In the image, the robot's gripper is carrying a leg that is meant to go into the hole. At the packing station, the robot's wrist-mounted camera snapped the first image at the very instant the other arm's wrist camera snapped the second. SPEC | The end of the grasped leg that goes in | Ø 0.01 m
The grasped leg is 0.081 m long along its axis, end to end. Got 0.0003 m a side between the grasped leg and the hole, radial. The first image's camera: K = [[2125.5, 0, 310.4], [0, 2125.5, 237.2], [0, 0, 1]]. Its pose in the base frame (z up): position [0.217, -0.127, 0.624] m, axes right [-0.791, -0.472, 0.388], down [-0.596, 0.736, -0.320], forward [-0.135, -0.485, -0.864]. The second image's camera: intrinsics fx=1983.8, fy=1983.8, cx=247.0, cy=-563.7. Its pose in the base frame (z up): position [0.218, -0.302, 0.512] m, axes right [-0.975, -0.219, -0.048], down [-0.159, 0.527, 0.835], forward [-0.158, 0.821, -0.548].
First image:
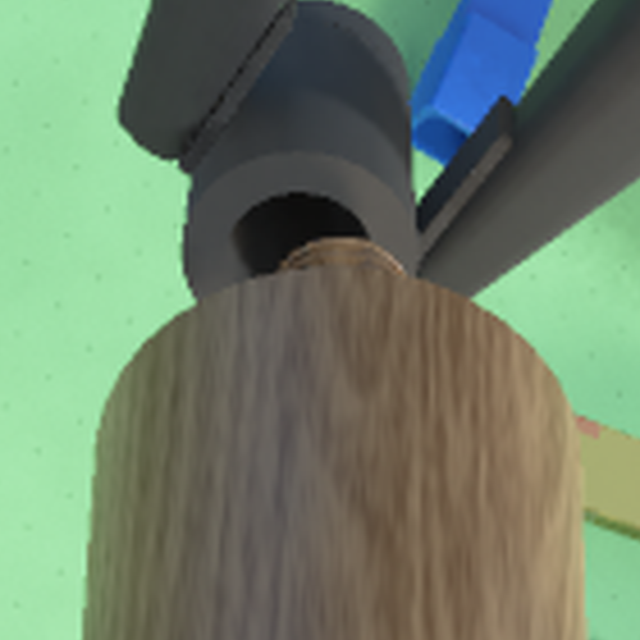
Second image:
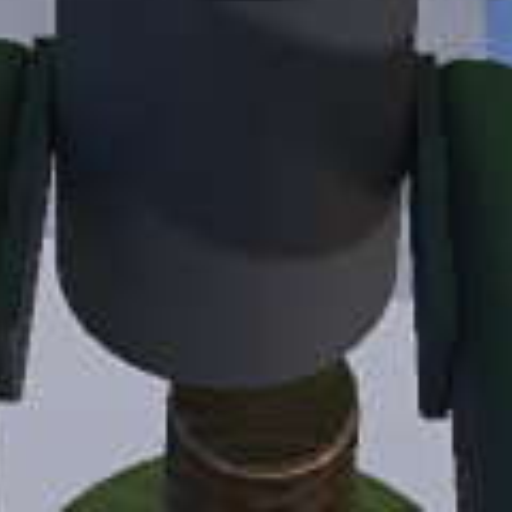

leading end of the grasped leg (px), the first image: (340, 294)
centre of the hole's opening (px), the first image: (299, 256)
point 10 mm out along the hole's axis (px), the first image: (296, 332)
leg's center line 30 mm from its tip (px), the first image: (335, 574)
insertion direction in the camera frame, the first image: [0.02, -0.50, 0.86]
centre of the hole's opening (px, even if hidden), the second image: (226, 250)
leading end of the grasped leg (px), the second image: (264, 387)
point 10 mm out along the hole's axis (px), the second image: (220, 401)
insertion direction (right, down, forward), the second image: [0.03, -0.93, -0.36]
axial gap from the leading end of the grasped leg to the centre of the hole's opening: 7 mm
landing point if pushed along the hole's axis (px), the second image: (269, 286)
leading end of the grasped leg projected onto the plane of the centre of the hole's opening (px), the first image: (341, 246)
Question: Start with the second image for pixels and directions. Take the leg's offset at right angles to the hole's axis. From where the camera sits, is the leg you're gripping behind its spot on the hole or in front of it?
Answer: In front
